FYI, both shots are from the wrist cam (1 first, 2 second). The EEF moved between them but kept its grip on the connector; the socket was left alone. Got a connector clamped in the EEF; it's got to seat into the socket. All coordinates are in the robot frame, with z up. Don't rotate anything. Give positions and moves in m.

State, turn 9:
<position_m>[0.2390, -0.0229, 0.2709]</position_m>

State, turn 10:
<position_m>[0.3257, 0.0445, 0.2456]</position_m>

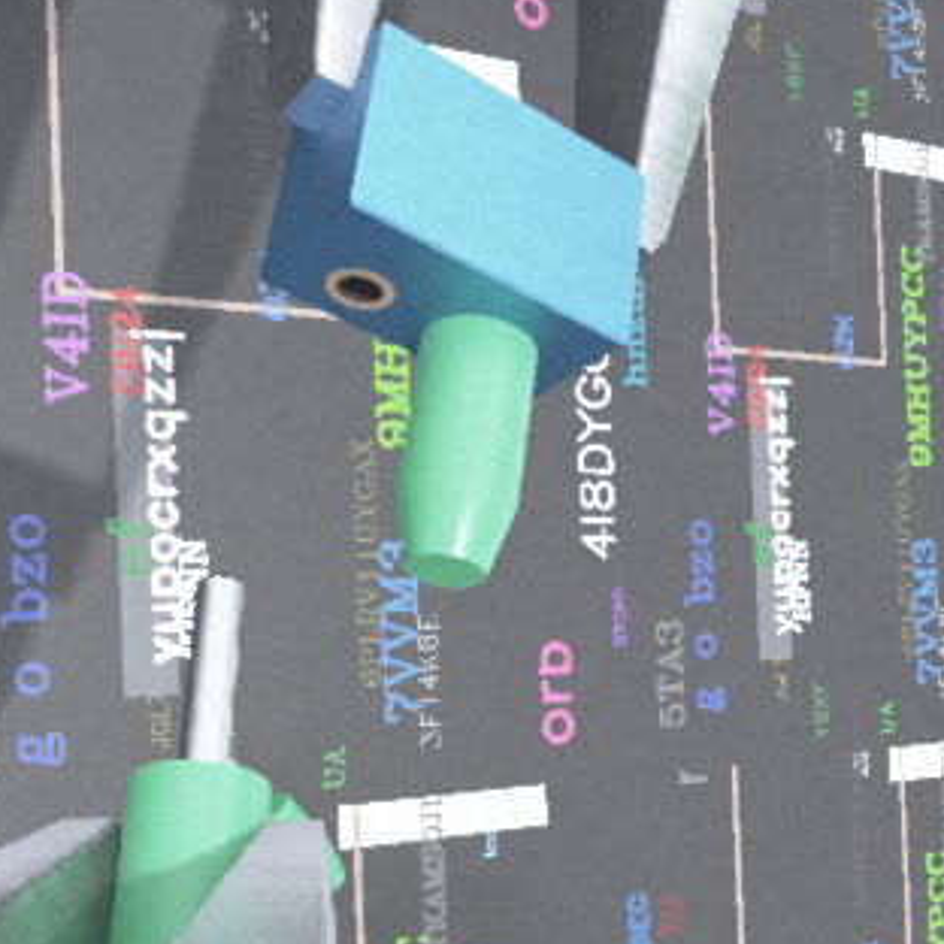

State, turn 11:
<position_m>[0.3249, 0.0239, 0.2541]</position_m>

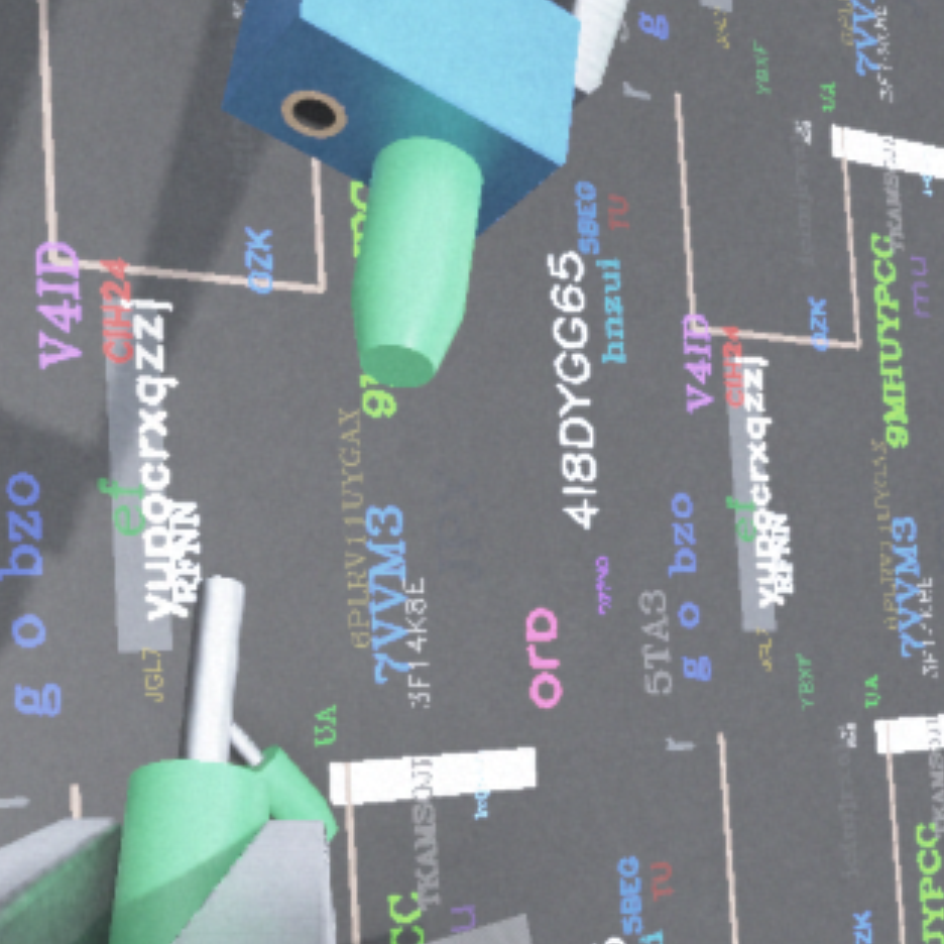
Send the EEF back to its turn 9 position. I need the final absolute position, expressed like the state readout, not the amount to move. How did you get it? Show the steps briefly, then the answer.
Now at [0.3249, 0.0239, 0.2541]
Move by [-0.0859, -0.0468, 0.0168]
x: 0.3249 - 0.0859 = 0.2390
y: 0.0239 - 0.0468 = -0.0229
z: 0.2541 + 0.0168 = 0.2709
Final answer: [0.2390, -0.0229, 0.2709]

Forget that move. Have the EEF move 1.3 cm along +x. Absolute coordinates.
[0.3379, 0.0239, 0.2541]
